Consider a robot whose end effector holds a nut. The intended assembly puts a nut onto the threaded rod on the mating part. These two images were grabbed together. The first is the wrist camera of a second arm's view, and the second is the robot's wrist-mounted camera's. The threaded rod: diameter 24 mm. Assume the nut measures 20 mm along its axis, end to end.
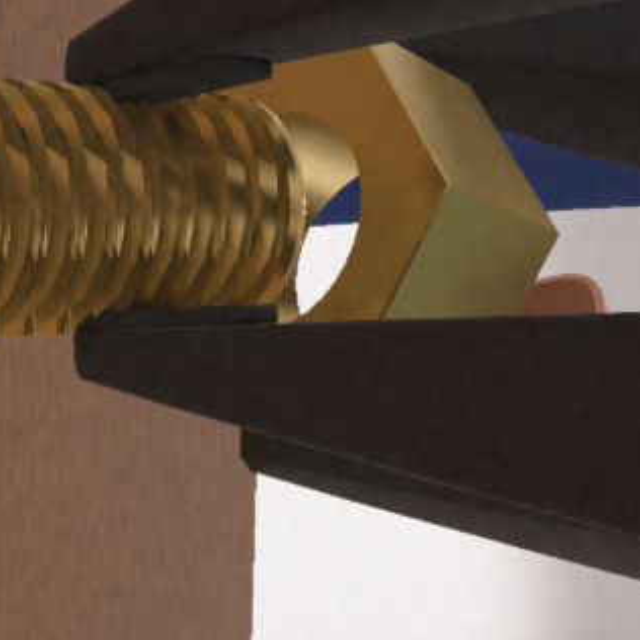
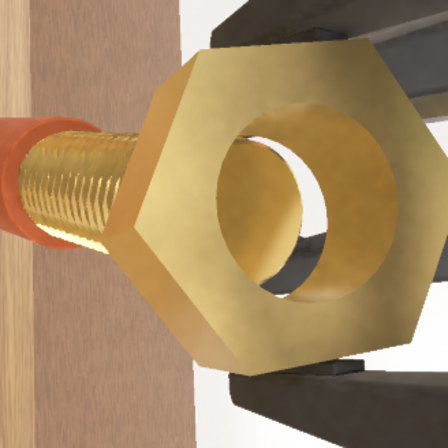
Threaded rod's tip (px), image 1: [231, 211]
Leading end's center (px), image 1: [266, 222]
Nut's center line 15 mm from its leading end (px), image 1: [351, 254]
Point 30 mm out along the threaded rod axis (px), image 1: [434, 212]
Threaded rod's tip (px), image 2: [243, 216]
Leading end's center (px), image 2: [250, 220]
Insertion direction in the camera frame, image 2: [-0.50, -0.20, 0.84]
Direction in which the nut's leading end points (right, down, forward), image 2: [-0.34, -0.01, 0.94]
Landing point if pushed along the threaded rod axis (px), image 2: [224, 215]
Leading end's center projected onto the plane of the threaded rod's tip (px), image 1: [212, 221]
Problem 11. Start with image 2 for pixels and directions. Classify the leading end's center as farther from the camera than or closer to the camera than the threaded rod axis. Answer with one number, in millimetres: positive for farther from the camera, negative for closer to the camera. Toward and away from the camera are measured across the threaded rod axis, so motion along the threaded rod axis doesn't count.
-3.2
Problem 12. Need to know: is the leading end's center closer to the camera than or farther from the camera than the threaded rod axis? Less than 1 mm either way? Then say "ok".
Closer
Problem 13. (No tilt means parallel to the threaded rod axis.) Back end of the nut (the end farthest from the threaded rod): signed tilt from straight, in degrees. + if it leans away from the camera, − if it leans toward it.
-12.3°
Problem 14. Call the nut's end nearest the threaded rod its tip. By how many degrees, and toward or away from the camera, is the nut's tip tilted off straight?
12.3 degrees, away from the camera.
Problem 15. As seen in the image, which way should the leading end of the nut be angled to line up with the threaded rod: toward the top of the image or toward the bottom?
top
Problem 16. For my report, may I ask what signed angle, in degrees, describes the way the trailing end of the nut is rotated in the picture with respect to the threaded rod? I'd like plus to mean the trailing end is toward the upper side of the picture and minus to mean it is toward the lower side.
+9.5°
